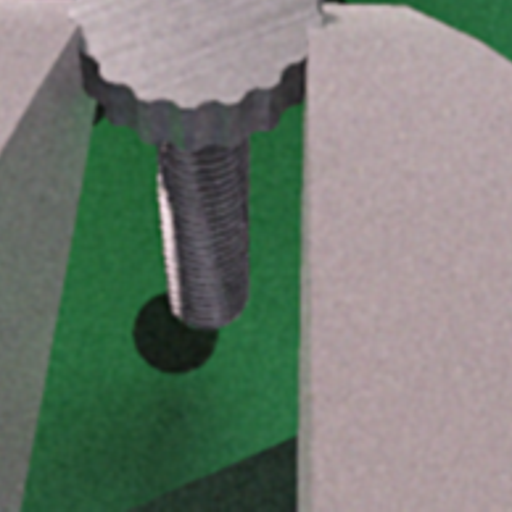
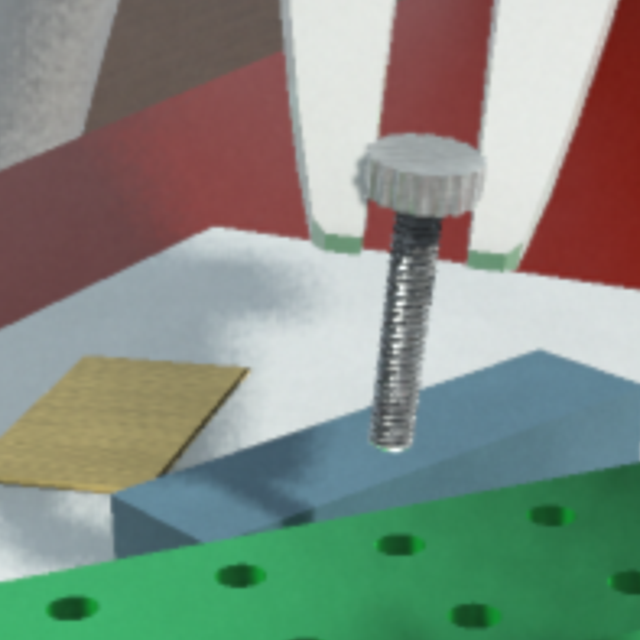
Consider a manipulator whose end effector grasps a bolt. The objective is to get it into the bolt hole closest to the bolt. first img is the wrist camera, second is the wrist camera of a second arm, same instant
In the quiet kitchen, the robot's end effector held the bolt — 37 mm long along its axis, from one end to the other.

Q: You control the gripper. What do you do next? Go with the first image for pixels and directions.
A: Swing the bolt's rear end 7° right and 4° towards the camera, pivoting on its tip. Shift the bolt 1.7 mm left and 1.6 mm away from the camera. Then guide it straight in.
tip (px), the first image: (209, 293)
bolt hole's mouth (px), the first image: (175, 332)
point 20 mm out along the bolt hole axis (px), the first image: (198, 233)
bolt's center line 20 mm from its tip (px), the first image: (203, 153)
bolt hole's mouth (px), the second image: (400, 544)
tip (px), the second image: (389, 441)
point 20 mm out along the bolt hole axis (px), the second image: (400, 400)
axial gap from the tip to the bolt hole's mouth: 13.6 mm
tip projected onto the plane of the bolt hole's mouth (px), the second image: (389, 538)
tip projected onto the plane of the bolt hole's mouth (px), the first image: (193, 356)
